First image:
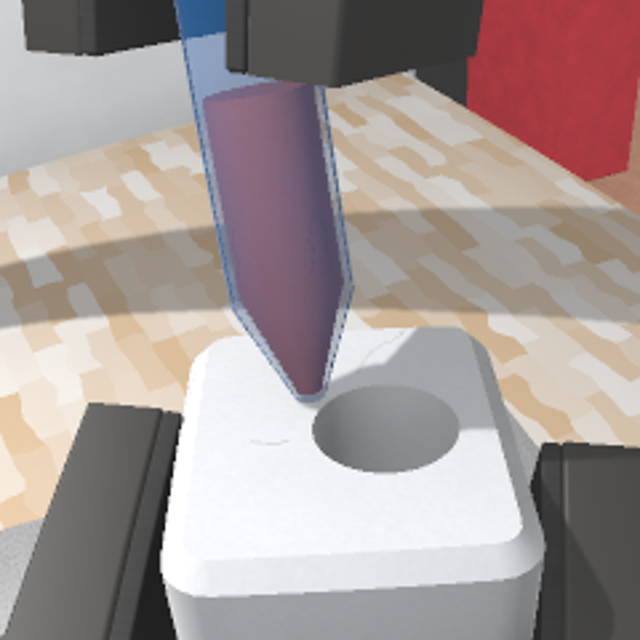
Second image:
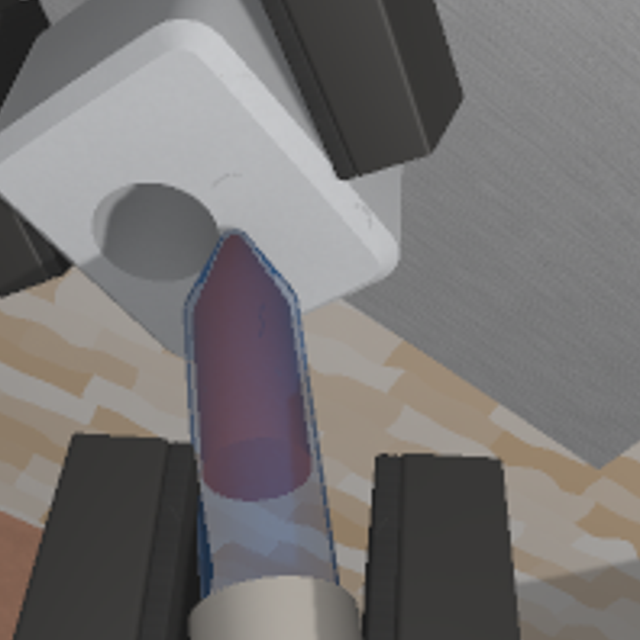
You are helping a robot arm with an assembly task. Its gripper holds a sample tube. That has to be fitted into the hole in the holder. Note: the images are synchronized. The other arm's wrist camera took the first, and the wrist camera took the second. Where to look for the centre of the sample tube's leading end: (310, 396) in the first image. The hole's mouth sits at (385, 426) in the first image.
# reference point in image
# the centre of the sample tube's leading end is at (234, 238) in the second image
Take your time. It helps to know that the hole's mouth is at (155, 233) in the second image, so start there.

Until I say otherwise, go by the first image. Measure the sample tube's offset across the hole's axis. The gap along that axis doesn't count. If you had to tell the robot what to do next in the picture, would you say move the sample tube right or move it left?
I'd say move it right.
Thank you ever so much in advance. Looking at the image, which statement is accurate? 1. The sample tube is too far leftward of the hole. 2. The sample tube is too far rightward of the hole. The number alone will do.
1
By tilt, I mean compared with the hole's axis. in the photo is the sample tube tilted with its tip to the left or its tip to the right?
right
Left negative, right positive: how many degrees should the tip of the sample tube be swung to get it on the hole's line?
-6°
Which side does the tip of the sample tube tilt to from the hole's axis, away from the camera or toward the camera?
Toward
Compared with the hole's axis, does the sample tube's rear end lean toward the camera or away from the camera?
Away
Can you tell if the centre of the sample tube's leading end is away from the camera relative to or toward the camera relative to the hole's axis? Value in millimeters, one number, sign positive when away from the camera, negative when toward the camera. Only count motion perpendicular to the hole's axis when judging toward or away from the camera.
5.2
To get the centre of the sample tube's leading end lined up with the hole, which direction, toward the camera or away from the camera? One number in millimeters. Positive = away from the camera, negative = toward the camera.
-5.2
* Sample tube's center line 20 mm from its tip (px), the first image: (277, 212)
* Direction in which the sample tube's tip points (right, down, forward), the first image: [0.12, 0.89, 0.45]
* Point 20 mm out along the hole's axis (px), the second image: (122, 358)
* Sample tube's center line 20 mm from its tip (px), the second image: (247, 373)
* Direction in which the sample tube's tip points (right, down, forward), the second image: [-0.13, -0.80, 0.59]
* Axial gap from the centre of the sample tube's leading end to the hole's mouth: 0.5 mm
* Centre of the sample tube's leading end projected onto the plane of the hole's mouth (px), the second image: (234, 236)
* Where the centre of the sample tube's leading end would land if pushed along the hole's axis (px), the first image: (311, 399)
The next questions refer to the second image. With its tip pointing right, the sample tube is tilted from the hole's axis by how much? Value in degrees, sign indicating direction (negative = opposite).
-11
